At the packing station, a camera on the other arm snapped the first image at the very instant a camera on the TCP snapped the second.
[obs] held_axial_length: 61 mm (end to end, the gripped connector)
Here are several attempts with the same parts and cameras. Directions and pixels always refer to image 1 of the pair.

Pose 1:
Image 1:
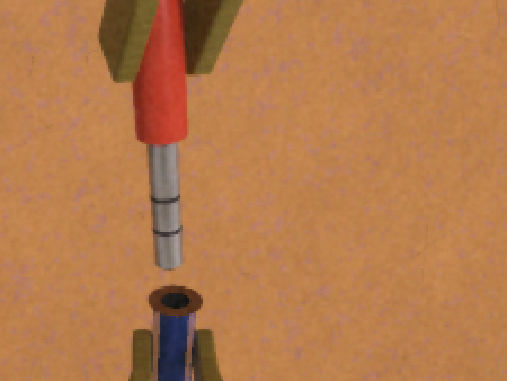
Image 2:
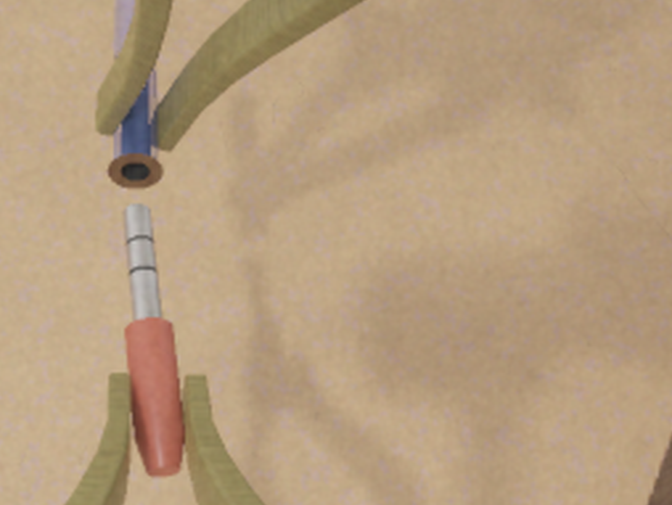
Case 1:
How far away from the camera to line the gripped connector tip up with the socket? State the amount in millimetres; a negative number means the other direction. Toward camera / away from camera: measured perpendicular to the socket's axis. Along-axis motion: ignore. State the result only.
-3.3

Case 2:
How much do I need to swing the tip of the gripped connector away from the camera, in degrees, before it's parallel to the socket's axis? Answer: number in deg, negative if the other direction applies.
-1

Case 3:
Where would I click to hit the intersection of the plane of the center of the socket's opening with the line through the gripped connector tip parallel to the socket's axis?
(167, 292)

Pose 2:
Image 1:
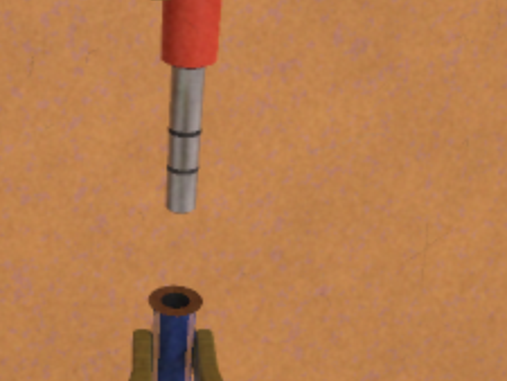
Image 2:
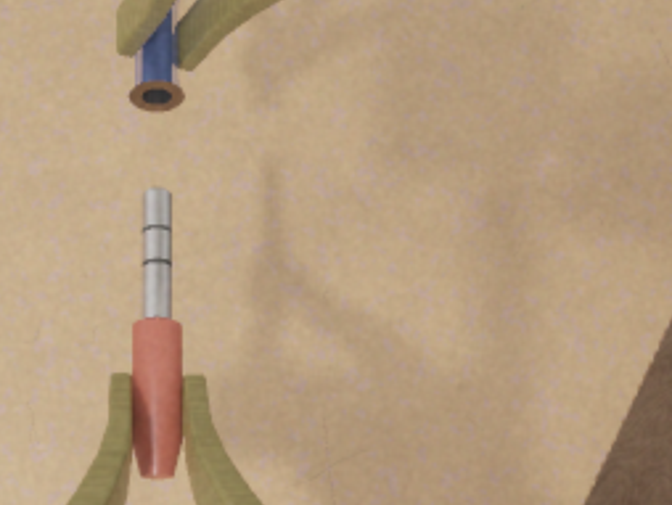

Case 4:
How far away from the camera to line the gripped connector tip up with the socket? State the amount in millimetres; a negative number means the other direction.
0.0

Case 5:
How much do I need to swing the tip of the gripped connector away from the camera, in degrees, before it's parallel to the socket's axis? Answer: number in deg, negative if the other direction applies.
0

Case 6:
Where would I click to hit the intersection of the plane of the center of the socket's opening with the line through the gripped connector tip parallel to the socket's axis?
(175, 300)

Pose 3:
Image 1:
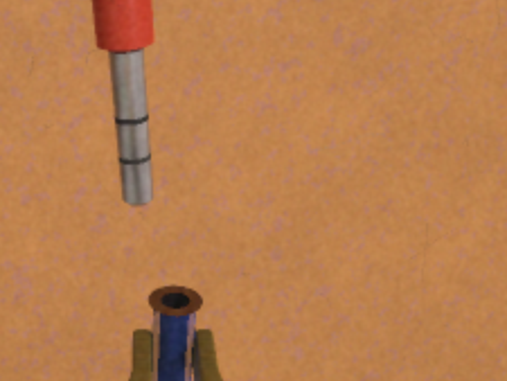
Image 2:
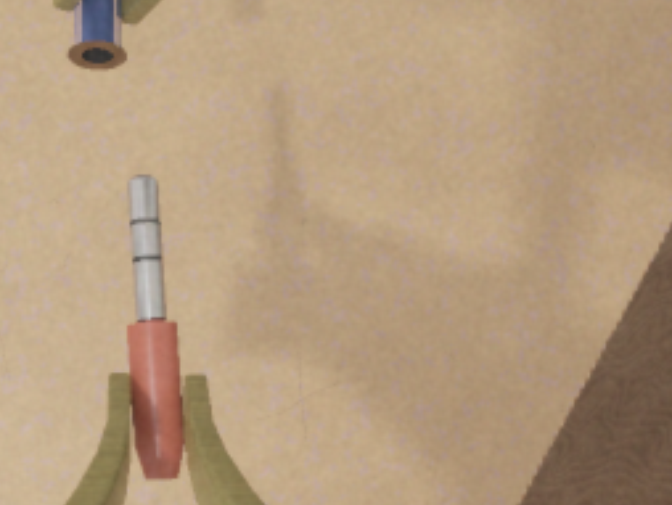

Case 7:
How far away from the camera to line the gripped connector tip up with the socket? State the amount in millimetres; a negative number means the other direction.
3.7

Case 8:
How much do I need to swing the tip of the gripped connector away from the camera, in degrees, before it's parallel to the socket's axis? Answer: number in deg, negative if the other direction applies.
2

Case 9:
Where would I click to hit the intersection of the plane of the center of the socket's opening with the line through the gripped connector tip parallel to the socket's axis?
(136, 308)
